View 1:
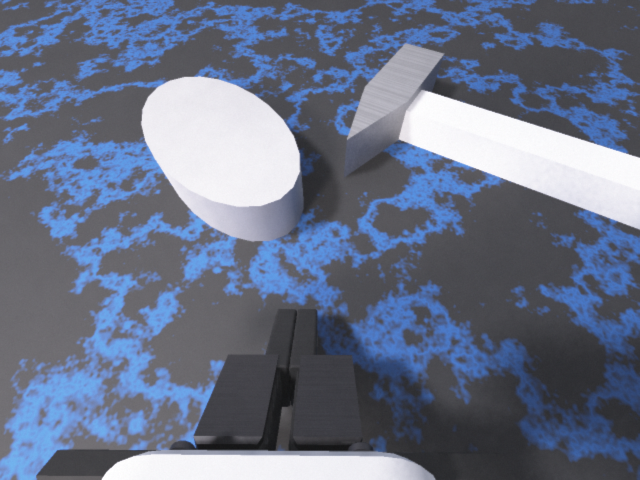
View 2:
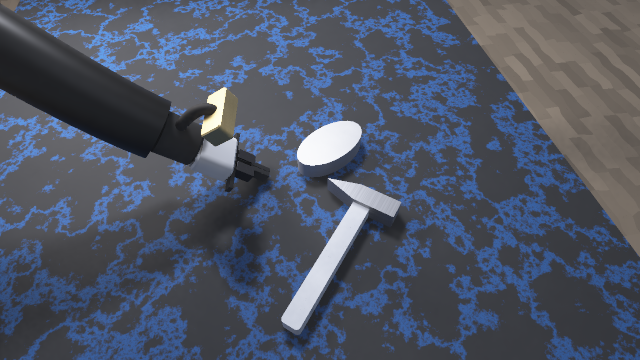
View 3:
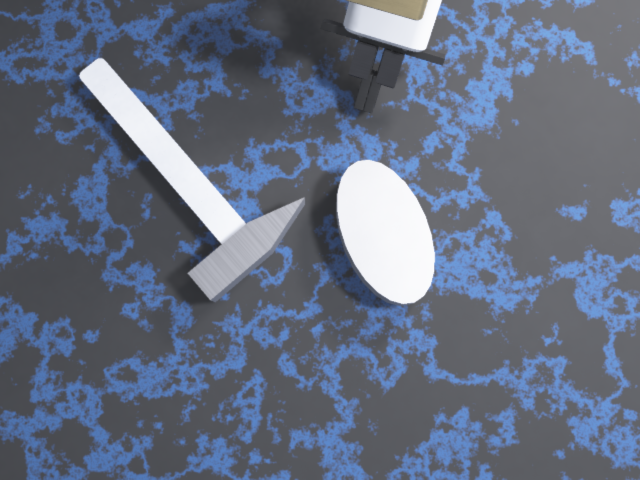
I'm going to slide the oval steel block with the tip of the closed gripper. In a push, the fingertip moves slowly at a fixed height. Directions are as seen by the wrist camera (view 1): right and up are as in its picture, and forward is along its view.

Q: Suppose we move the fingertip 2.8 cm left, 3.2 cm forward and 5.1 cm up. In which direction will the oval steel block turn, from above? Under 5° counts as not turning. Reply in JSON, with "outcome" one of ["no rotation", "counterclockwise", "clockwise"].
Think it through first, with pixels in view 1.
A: The push goes from [297, 326] to [245, 203].
In view 1, it goes mostly up.
The center of mass is at [223, 151]. Projected to the push's height, it's at [226, 158].
The push's line passes through the center of mass.
Pushing up, through the center of mass, slides it with almost no turn.
Answer: {"outcome": "no rotation"}

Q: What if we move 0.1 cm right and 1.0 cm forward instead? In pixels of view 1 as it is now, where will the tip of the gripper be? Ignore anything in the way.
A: [303, 318]

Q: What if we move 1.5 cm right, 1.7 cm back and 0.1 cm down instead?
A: [339, 344]

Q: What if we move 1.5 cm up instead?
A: [297, 286]
